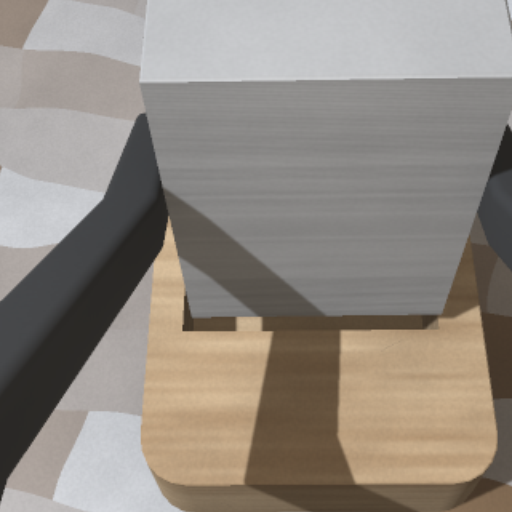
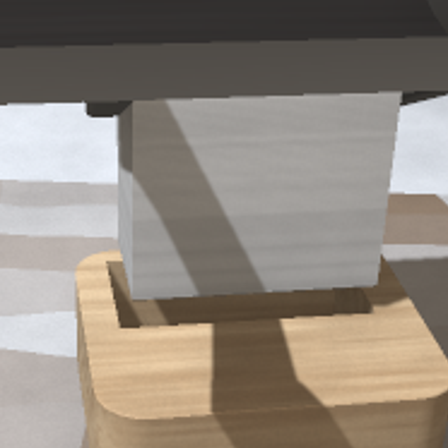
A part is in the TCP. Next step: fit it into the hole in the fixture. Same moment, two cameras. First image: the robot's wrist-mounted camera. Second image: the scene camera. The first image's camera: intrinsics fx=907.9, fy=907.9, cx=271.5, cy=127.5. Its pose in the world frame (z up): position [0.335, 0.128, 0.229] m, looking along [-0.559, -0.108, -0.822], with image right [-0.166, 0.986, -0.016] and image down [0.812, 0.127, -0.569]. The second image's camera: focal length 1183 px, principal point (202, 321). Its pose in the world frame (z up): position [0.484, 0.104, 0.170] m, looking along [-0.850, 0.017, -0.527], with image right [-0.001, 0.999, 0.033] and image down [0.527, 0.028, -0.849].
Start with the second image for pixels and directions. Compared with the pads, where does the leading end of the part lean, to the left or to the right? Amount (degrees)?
0.0°
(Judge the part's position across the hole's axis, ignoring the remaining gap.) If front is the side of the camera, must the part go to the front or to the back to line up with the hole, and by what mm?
To the back, 1 mm.
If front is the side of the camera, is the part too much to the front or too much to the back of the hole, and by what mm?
Too much to the front, 1 mm.
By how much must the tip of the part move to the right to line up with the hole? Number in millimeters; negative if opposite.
-1
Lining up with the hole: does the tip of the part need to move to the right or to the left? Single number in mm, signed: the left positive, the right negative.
+1
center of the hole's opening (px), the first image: (308, 268)
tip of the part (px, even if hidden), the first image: (314, 260)
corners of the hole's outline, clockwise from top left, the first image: (189, 212), (425, 210), (439, 329), (182, 331)
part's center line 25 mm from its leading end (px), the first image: (317, 207)
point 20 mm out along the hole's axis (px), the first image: (310, 229)
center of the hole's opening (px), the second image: (236, 286)
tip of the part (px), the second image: (244, 264)
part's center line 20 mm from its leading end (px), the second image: (248, 188)
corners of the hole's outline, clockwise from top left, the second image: (106, 261), (339, 249), (375, 313), (119, 328)
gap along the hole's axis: 7 mm
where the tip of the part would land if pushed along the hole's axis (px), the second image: (242, 288)
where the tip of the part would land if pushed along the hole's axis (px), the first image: (313, 272)
